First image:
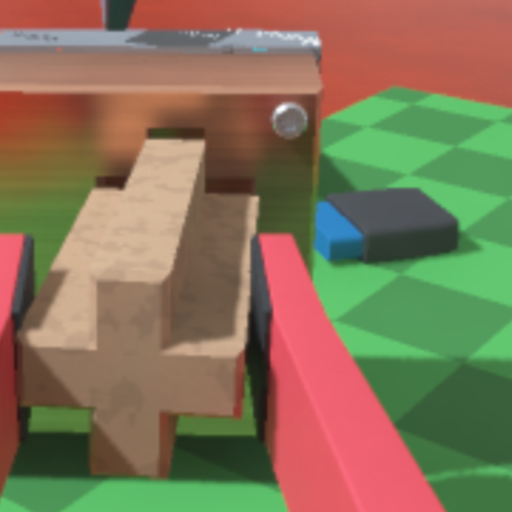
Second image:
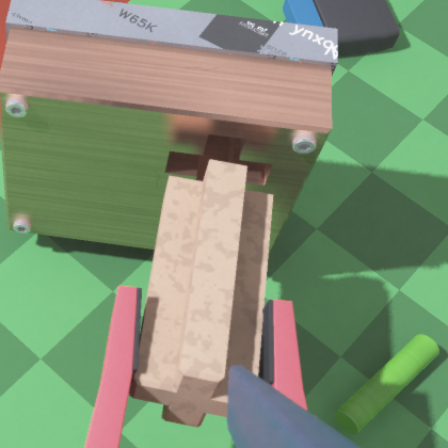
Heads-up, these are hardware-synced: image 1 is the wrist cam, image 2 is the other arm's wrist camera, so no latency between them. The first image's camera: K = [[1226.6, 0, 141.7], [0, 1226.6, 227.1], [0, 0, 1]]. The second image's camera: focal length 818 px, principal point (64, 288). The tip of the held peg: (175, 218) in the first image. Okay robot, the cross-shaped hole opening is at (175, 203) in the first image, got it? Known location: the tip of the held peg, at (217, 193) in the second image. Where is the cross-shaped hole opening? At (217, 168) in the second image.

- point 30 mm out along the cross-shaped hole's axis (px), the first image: (168, 275)
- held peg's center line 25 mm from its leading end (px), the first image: (160, 269)
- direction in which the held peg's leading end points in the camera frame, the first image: [0.12, -0.32, 0.94]
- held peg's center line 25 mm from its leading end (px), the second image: (207, 268)
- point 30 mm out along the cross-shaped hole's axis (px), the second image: (211, 260)
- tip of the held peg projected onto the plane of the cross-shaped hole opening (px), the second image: (219, 166)
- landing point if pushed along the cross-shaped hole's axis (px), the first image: (176, 198)
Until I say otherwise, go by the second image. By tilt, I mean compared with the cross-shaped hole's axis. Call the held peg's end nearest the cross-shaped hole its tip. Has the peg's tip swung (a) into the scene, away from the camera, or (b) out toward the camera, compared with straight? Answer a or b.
a
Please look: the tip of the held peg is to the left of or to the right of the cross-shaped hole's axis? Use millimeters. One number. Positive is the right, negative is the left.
0.5
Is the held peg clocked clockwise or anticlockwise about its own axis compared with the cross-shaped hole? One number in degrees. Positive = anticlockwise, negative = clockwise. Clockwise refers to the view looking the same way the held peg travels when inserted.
-1
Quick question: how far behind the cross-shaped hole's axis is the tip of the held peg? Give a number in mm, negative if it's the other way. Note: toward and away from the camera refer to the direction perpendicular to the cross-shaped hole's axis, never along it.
-1.0
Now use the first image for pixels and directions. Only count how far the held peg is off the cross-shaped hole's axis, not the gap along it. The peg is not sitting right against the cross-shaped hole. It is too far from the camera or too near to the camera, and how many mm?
Too near to the camera, by 1.0 mm.
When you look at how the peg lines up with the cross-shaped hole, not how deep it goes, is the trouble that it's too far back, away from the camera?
No
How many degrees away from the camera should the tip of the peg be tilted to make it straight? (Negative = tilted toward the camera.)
-4°
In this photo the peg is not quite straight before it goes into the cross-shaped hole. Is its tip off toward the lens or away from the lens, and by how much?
Away from the lens, 4°
